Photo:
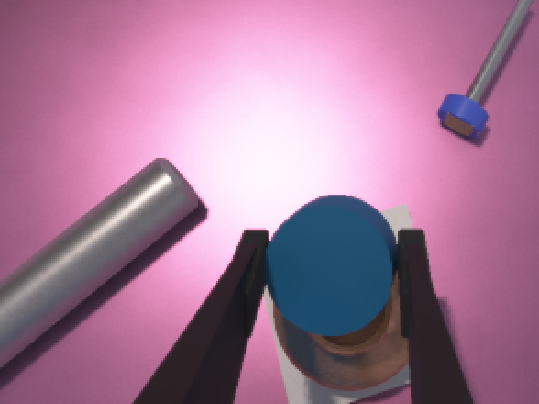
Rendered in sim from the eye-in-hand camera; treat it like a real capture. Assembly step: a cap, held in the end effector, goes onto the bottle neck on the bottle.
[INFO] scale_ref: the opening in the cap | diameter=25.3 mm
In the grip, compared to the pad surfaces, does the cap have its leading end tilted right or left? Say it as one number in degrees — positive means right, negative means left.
+8

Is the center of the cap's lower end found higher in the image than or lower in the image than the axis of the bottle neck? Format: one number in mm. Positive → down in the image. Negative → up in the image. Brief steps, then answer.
Leading end at (338, 254), bottle neck at (347, 305)
Gap along the axis ≈ 10.3 mm
Pushed straight on, it lands at (340, 257)
Its miss has a component of 47.4 px up in the image
Scale that way ≈ 4.08 px/mm
Offset = 47.4 / 4.08 = 11.6 mm
Final answer: -11.6

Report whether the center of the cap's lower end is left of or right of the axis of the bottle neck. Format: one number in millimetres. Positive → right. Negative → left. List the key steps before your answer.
Leading end at (338, 254), bottle neck at (347, 305)
Gap along the axis ≈ 10.3 mm
Pushed straight on, it lands at (340, 257)
Its miss has a component of 7.3 px left
Scale that way ≈ 3.9 px/mm
Offset = 7.3 / 3.9 = 1.9 mm
Final answer: -1.9

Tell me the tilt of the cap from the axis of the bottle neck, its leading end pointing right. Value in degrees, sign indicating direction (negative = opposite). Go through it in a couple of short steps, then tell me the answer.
Leading end at (338, 254)
10 mm back along its center line: (330, 266)
If it were straight, that would be at (336, 250)
The difference has a component of 6.2 px left
At about 4.33 px/mm, that's 6.2 / 4.33 = 1.4 mm
Its rear end leans asin(1.4 / 10) = 8° that way, so its leading end points right
Final answer: +8

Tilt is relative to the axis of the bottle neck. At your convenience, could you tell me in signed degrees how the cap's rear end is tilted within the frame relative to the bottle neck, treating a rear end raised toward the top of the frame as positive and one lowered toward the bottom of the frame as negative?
-20°

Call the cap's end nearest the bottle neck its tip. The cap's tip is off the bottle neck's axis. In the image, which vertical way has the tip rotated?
Up
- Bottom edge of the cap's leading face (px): (341, 314)
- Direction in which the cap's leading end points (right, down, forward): [0.14, -0.01, 0.99]
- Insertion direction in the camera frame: [0.00, 0.34, 0.94]
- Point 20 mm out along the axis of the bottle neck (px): (344, 303)
